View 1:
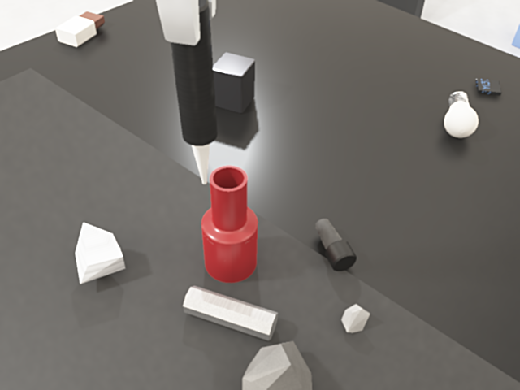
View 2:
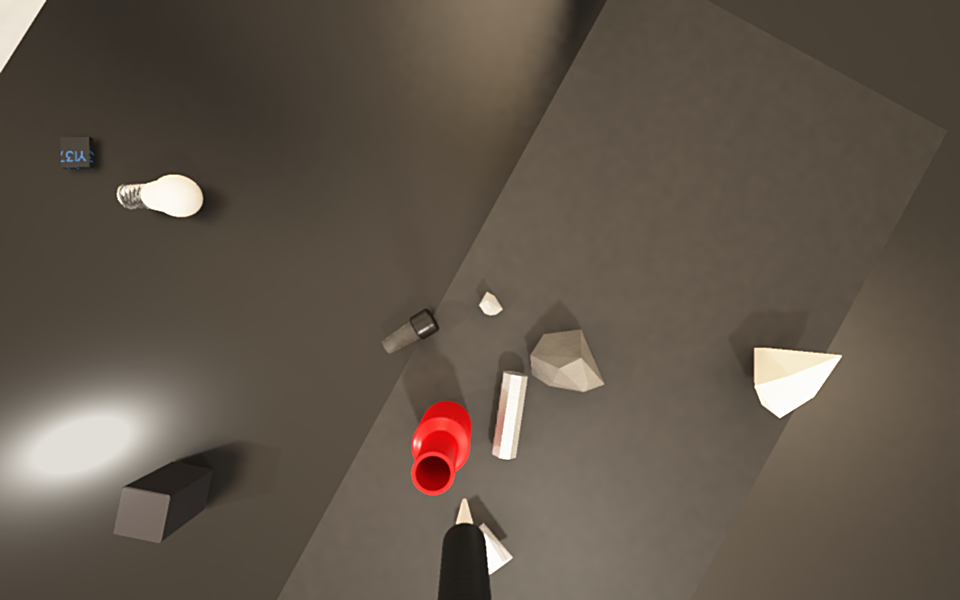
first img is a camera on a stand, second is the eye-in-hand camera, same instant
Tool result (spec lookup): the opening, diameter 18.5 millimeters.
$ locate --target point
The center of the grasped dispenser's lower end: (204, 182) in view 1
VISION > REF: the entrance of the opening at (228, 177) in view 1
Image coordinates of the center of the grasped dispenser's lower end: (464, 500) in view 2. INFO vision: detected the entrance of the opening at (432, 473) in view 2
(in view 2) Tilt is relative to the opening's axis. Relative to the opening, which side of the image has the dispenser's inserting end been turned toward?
Left
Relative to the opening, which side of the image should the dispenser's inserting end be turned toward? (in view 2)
Right
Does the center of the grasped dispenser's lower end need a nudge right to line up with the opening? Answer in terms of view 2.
No
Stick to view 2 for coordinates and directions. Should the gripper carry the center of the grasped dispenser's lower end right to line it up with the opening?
No
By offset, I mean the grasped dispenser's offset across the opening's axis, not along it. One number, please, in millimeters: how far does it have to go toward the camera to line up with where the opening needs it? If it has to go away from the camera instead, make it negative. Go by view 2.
+6.1 mm
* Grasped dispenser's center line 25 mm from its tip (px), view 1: (201, 149)
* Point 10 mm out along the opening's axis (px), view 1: (228, 165)
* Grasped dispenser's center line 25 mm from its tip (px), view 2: (464, 530)
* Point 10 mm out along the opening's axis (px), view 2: (430, 482)
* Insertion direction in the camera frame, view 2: [0.00, 0.00, 1.00]
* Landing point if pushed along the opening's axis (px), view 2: (465, 491)
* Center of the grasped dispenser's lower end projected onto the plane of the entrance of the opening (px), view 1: (205, 195)
